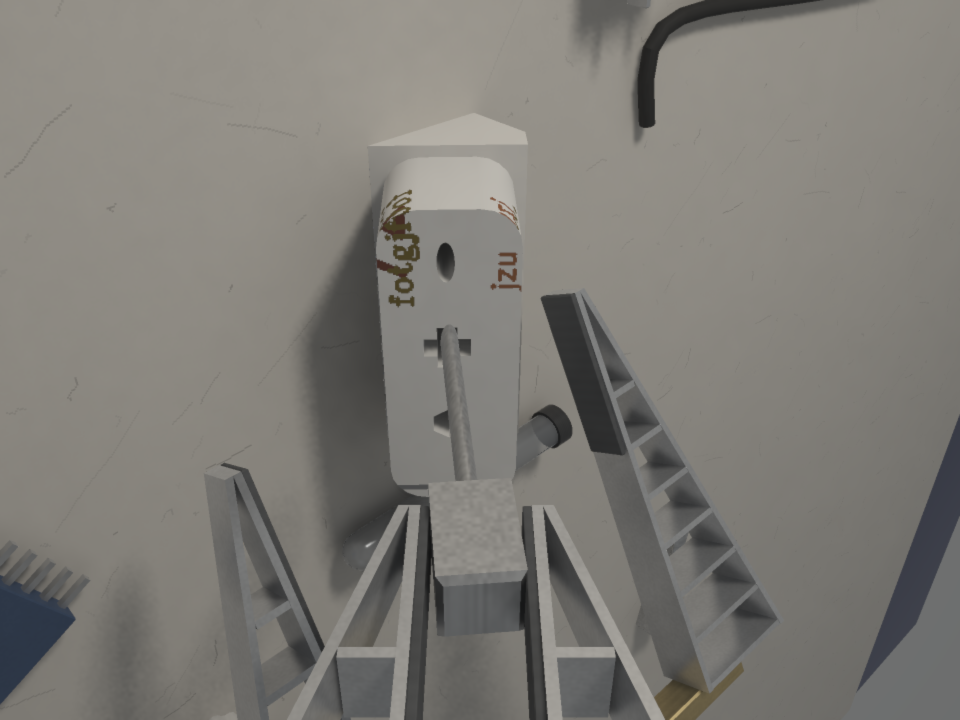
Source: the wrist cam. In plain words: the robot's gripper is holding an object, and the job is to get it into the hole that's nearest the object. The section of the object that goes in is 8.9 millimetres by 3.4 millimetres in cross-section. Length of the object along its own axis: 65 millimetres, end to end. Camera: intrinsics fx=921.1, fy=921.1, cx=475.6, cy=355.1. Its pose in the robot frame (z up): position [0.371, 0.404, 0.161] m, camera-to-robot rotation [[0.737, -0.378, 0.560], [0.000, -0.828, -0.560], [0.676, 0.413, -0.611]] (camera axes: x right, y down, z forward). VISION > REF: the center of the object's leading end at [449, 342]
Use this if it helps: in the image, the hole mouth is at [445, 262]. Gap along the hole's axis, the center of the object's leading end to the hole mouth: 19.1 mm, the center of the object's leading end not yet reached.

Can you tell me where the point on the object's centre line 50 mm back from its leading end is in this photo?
[472, 531]

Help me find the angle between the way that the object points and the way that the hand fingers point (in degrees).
6 deg

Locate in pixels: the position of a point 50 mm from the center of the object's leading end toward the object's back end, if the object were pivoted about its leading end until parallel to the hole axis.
[451, 526]

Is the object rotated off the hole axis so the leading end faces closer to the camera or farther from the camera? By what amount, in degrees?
closer, 1 deg

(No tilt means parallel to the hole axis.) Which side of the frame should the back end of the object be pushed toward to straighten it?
Left

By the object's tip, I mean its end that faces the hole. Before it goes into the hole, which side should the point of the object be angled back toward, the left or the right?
It should be angled back toward the right.

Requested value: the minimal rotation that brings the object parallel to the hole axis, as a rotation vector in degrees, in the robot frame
[-1, -4, -1]

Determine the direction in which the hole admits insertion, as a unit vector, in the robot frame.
[0.65, 0.00, -0.76]

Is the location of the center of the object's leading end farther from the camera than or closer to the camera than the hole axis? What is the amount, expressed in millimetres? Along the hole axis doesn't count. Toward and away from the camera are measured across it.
farther, 7 mm

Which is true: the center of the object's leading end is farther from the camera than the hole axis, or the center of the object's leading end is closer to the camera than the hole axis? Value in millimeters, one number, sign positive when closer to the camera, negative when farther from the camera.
-7

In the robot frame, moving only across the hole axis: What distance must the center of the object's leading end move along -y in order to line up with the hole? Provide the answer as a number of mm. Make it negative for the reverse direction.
-7
